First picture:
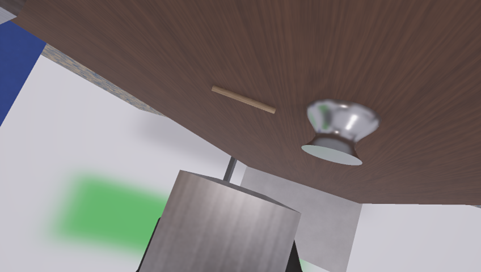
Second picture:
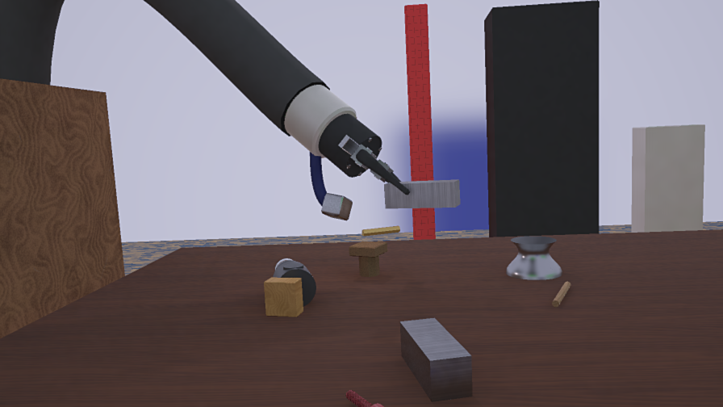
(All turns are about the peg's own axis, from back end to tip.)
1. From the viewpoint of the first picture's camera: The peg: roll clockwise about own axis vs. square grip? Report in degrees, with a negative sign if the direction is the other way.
+19

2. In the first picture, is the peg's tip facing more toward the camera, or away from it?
Away

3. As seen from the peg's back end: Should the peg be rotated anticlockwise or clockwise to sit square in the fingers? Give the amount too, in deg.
Anticlockwise, 19°
